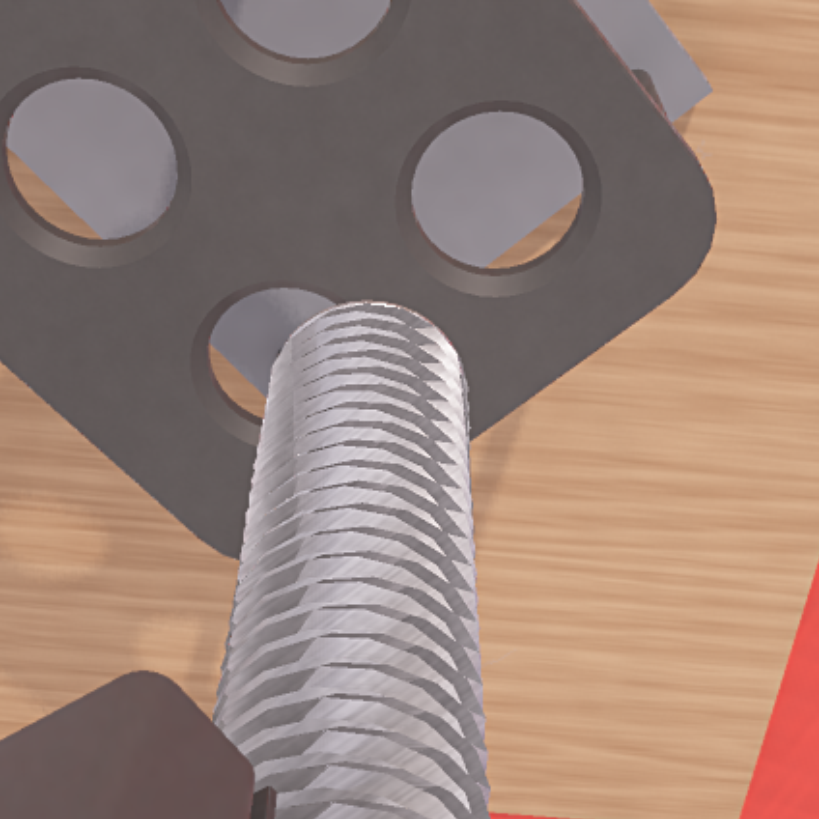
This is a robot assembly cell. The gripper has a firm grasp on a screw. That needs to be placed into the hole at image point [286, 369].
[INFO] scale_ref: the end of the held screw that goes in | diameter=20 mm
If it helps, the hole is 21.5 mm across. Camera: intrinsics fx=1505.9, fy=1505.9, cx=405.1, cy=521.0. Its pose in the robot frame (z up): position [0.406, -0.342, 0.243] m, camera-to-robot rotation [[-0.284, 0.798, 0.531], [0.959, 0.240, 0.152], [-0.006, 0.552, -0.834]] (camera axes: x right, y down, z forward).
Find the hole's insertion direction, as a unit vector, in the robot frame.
[0.00, 0.00, -1.00]
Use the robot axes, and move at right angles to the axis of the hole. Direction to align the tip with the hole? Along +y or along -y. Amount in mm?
-y, 6 mm
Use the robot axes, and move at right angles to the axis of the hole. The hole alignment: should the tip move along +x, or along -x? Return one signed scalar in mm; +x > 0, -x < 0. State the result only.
23
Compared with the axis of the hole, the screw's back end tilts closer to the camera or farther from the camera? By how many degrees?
0°
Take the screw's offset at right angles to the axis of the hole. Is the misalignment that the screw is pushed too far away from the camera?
No
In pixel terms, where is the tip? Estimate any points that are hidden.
x=369, y=385
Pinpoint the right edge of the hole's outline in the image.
x=367, y=378
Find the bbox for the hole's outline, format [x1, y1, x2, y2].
[206, 294, 367, 439]
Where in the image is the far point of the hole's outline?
x=280, y=438
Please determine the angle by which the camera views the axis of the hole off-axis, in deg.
28°
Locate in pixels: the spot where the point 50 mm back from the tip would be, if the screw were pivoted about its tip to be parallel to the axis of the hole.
x=351, y=713
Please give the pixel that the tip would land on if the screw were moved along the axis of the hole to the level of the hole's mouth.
x=378, y=220
